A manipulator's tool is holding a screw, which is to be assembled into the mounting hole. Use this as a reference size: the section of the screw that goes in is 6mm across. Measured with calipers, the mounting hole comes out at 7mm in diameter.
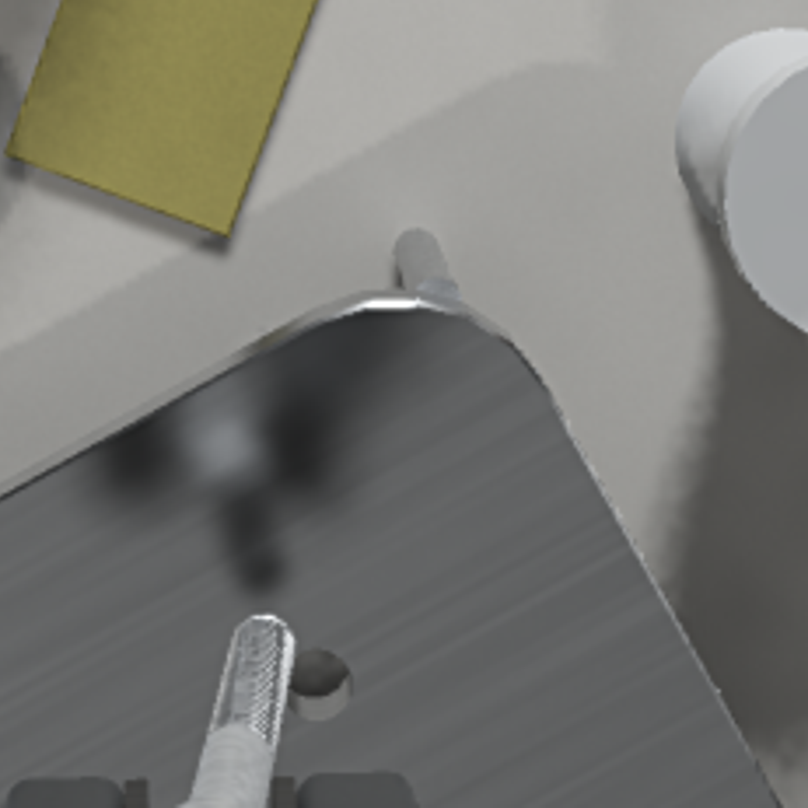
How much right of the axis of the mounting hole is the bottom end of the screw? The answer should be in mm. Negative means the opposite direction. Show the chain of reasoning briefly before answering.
Tip at (264, 644), mounting hole at (316, 685)
Gap along the axis ≈ 8.2 mm
Pushed straight in, it lands at (262, 606)
Its miss has a component of 47.7 px left
Scale that way ≈ 10.32 px/mm
Offset = 47.7 / 10.32 = 4.6 mm
Answer: -4.6

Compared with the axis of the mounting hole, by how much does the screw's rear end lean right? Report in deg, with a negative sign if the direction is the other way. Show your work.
Tip at (264, 644)
20 mm back along its center line: (239, 752)
If it were straight, that would be at (269, 755)
The difference has a component of 30.1 px left
At about 12.15 px/mm, that's 30.1 / 12.15 = 2.5 mm
Its rear end leans asin(2.5 / 20) = 7° that way, so its tip points right
Answer: -7

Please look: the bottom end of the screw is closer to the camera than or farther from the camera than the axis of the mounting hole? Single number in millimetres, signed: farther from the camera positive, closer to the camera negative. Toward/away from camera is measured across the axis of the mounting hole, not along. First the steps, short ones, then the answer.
Tip at (264, 644), mounting hole at (316, 685)
Gap along the axis ≈ 8.2 mm
Pushed straight in, it lands at (262, 606)
Its miss has a component of 82.7 px closer to the camera
Scale that way ≈ 10.24 px/mm
Offset = 82.7 / 10.24 = 8.1 mm
Answer: -8.1

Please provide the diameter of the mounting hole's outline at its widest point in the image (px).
72 px

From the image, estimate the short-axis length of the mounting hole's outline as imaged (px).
71 px

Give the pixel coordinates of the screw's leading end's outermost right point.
(295, 644)

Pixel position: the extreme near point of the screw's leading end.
(262, 613)

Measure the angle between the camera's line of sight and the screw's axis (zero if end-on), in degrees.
25°
